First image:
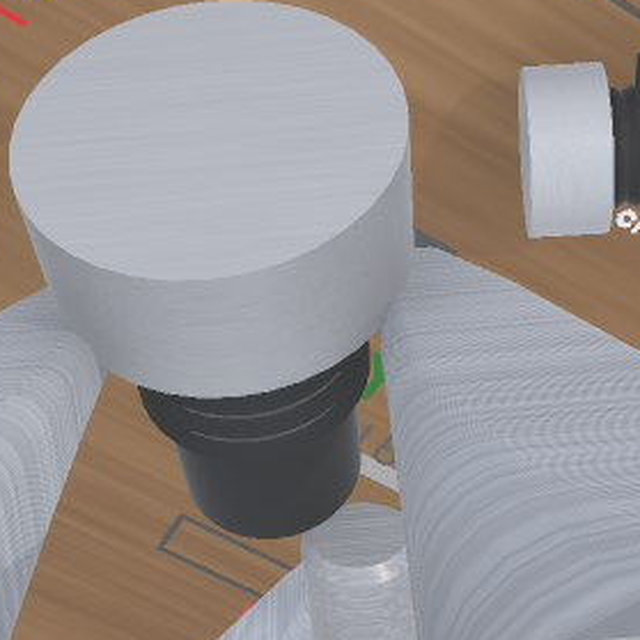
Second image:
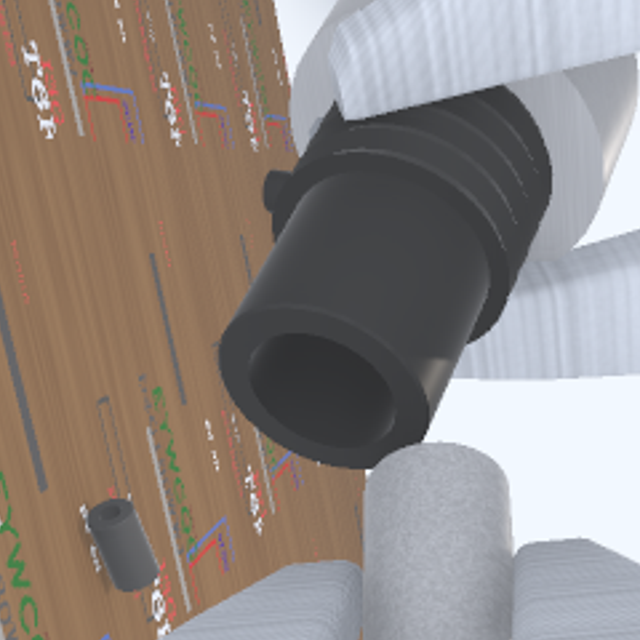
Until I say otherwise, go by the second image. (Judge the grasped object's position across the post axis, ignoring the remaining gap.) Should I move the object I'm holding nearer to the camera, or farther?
I should move it farther.
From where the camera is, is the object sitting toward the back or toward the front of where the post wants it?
front
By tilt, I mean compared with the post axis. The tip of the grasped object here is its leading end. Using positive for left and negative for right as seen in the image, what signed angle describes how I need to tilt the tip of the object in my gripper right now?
-19°
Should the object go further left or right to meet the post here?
right
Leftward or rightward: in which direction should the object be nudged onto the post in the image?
Rightward
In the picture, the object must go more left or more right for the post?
More right
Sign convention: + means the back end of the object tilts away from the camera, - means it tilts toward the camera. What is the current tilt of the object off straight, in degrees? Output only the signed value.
-3
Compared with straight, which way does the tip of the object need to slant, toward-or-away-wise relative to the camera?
Toward the camera
